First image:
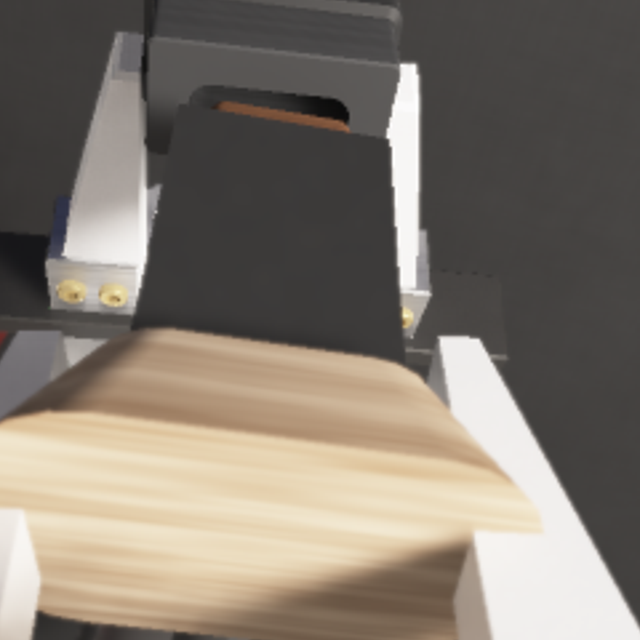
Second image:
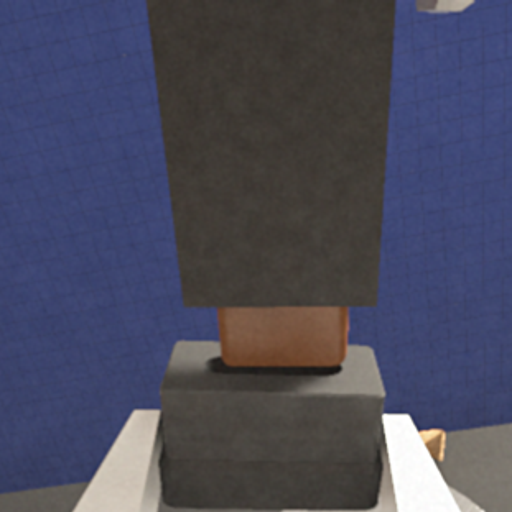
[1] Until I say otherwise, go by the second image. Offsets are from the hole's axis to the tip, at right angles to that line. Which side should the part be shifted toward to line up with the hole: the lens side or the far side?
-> the far side

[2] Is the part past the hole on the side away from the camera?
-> No

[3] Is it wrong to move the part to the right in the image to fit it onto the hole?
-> Yes

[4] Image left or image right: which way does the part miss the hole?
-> Image right

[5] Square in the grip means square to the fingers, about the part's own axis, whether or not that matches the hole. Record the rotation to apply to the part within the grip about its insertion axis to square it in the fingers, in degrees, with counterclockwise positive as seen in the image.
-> +7°

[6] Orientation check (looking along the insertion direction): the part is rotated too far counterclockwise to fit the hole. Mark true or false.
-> False

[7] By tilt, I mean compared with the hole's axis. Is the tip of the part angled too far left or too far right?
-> Too far right

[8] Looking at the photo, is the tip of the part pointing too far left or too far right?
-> It's pointing too far right.

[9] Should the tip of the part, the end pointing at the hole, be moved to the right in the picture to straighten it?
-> No
